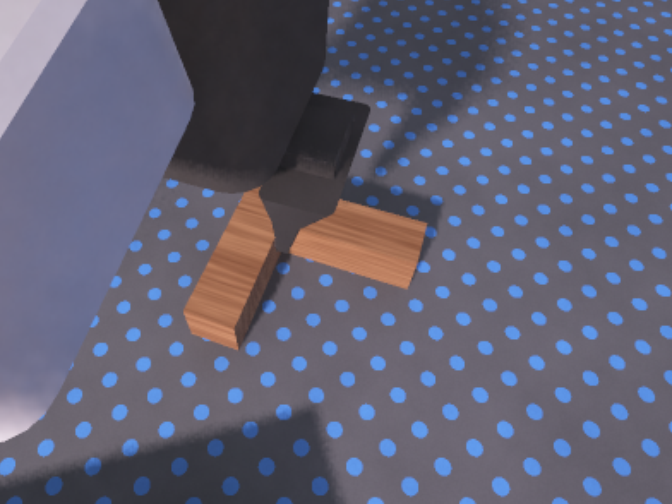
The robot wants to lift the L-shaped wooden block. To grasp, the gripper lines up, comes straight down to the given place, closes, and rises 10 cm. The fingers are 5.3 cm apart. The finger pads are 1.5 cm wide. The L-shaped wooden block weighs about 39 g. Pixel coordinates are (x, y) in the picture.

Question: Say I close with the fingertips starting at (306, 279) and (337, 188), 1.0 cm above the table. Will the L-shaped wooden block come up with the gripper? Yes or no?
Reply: Yes
